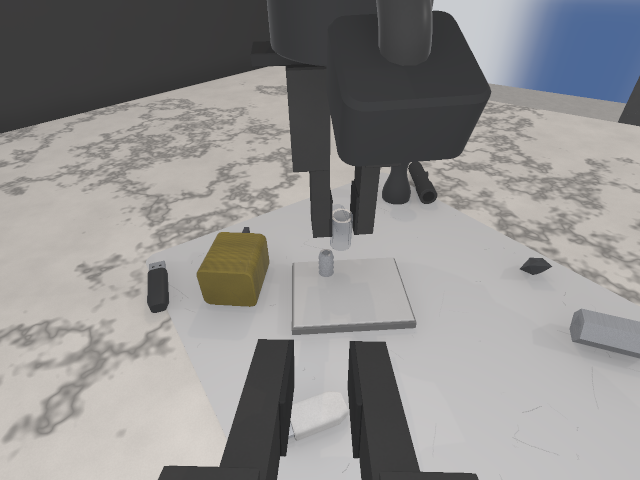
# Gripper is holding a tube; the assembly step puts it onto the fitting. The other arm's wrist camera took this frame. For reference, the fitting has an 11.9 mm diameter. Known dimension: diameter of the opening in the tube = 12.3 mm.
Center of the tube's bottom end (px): (340, 243)
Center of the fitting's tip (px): (326, 252)
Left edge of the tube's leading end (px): (330, 243)
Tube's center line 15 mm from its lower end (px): (341, 229)
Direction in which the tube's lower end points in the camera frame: [0.00, 0.71, 0.71]
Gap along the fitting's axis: 1.2 mm
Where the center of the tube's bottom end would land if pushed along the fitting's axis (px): (340, 245)
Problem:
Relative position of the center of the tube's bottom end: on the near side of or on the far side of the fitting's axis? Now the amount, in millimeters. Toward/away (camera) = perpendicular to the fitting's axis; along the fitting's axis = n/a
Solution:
Far side, 9.3 mm
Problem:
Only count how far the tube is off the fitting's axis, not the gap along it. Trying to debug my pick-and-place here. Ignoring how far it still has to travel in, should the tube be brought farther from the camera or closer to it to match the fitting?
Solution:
Closer
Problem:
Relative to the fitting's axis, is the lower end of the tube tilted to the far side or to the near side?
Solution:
Far side
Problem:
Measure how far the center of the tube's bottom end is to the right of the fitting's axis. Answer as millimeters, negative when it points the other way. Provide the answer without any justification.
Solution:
10.9
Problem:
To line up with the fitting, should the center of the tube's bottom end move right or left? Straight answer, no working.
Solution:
Left
